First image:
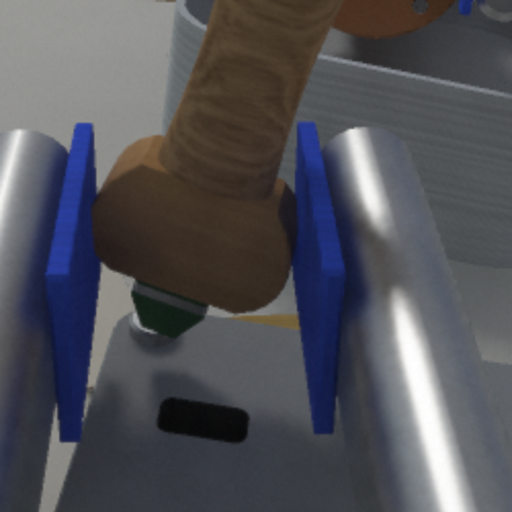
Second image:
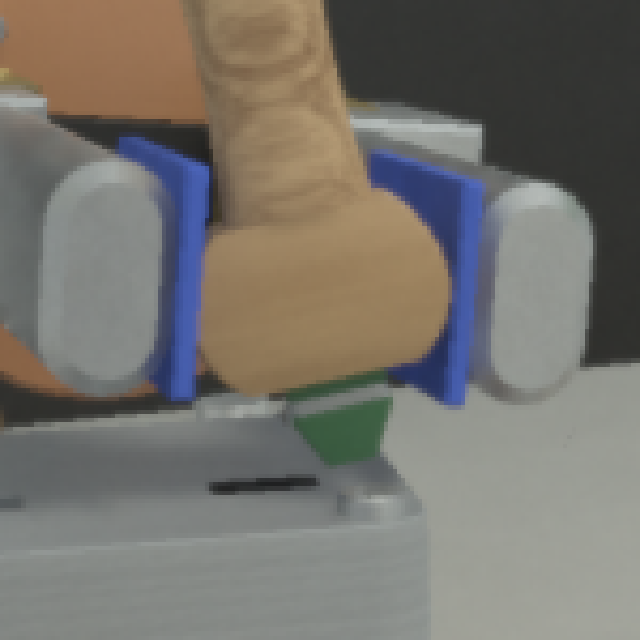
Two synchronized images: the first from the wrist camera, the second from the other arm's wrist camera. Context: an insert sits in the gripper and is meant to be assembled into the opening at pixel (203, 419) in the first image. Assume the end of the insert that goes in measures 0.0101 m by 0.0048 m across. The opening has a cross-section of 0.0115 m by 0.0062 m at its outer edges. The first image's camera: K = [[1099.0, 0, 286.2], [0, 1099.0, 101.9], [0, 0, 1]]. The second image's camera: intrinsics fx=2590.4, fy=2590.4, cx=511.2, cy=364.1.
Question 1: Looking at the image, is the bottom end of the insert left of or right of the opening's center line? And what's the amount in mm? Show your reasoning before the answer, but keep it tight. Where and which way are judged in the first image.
Leading end at (159, 327), opening at (203, 419)
Gap along the axis ≈ 4.4 mm
Pushed straight in, it lands at (156, 352)
Its miss has a component of 55.4 px left
Scale that way ≈ 7.69 px/mm
Offset = 55.4 / 7.69 = 7.2 mm
Answer: Left, 7.2 mm
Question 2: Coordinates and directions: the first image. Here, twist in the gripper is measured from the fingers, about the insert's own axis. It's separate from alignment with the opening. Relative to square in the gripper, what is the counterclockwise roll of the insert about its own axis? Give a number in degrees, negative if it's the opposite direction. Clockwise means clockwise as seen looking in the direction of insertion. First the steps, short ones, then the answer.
Across its leading end, its midline runs from (142, 320) to (177, 333)
Square in the fingers, that would run from (141, 323) to (178, 331)
So it's rolled about 12° clockwise
Answer: -12
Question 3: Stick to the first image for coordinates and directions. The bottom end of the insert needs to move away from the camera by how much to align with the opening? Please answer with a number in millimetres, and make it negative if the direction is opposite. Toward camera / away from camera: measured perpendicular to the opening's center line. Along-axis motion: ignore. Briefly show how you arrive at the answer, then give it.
The first image: leading end at (159, 327), opening at (203, 419)
The second image: leading end at (352, 459), opening at (263, 485)
Let g be the gap along the axis, d the offset away from the first image's camera, and s the offset to the right in the first image
s ≈ -7.2 mm
In the first image it looks 10.9 mm out along the axis: 0.72 g + 0.7 d + 0.02 s = 10.9
In the second image it looks 2.1 mm out along the axis: 0.97 g - 0.22 d - 0.04 s = 2.1
Solving: g = 4.4 mm, d = 11.2 mm
Answer: -11.2
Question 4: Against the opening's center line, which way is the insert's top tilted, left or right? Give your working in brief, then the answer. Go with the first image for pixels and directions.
Leading end at (159, 327)
30 mm back along its center line: (226, 142)
If it were straight, that would be at (184, 133)
The difference has a component of 42.7 px right
At about 8.33 px/mm, that's 42.7 / 8.33 = 5.1 mm
Its top leans asin(5.1 / 30) = 10° that way, so its leading end points left
Answer: Right
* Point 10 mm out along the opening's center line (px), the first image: (212, 359)
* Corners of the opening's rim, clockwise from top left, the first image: (162, 395), (250, 409), (245, 445), (154, 430)
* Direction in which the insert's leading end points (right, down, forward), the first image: [-0.32, 0.83, 0.45]
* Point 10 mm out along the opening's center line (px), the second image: (259, 390)
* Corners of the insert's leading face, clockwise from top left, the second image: (326, 462), (376, 451), (378, 456), (328, 468)
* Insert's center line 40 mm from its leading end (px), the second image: (266, 65)
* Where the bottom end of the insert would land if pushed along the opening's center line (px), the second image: (354, 502)
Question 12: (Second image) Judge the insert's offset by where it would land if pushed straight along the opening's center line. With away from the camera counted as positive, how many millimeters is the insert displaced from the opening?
-9.8 mm
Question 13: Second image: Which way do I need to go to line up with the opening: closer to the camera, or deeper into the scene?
Deeper into the scene.
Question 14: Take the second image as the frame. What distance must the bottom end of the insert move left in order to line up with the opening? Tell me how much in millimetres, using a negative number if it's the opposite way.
9.1
